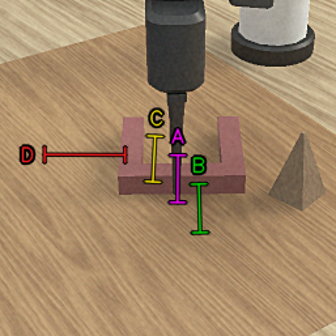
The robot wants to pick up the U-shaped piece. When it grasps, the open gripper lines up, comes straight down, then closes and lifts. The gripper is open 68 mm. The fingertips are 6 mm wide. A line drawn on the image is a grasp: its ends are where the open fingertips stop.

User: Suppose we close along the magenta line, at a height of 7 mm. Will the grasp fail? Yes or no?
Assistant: No
